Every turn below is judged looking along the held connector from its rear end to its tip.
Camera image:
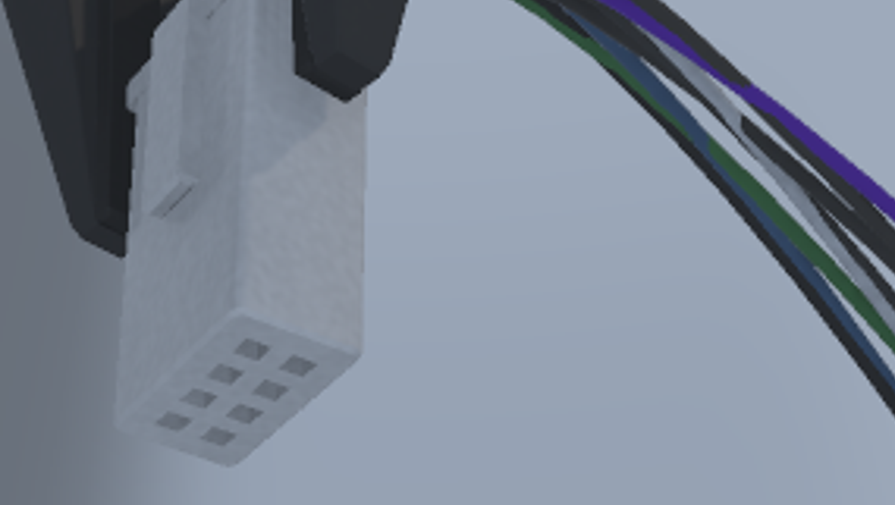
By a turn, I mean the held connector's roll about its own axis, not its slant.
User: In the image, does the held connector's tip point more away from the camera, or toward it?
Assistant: toward

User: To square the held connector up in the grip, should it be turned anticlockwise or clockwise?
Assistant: anticlockwise

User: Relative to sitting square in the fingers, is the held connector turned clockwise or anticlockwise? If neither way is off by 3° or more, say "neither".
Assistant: clockwise
